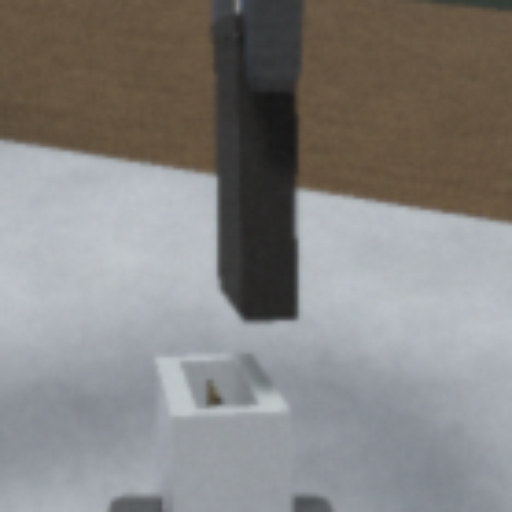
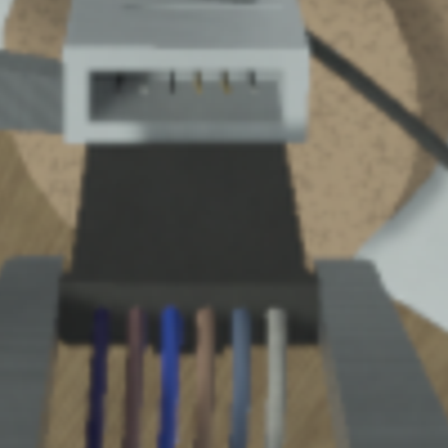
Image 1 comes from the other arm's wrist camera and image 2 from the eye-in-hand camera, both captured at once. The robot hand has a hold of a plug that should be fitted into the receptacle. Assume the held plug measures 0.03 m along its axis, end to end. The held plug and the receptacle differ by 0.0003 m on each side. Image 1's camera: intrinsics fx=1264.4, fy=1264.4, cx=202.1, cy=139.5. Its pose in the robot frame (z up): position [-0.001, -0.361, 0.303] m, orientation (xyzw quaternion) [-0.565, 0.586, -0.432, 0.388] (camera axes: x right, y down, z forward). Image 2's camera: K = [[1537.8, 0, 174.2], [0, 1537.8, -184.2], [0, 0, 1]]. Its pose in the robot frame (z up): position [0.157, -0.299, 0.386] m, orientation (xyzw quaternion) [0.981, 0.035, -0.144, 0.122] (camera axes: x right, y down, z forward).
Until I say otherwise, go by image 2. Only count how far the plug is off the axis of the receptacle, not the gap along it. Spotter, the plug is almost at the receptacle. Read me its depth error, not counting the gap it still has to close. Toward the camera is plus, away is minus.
-4.2 mm
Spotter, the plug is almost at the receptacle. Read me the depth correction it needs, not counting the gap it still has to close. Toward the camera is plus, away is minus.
+4.2 mm
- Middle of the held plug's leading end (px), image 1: [255, 304]
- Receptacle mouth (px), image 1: [216, 381]
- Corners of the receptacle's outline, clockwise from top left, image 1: [179, 361], [233, 359], [260, 405], [196, 408]
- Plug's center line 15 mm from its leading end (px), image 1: [253, 160]
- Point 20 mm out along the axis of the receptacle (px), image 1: [213, 190]
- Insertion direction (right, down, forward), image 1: [0.02, 1.00, 0.04]
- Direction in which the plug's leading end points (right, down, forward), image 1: [0.02, 1.00, 0.04]
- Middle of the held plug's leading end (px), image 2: [185, 164]
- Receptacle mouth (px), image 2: [186, 96]
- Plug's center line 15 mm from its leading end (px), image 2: [187, 233]
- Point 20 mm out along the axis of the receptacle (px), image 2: [188, 178]
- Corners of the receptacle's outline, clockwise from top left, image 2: [87, 69], [285, 70], [284, 123], [87, 122]
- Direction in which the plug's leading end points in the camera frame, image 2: [0.00, -0.22, 0.98]
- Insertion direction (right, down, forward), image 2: [0.00, -0.22, 0.98]
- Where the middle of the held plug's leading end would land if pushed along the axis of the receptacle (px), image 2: [185, 132]
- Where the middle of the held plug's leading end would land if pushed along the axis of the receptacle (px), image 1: [256, 380]
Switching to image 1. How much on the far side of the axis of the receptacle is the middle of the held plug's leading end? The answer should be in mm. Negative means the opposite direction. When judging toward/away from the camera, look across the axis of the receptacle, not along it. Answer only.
0.4
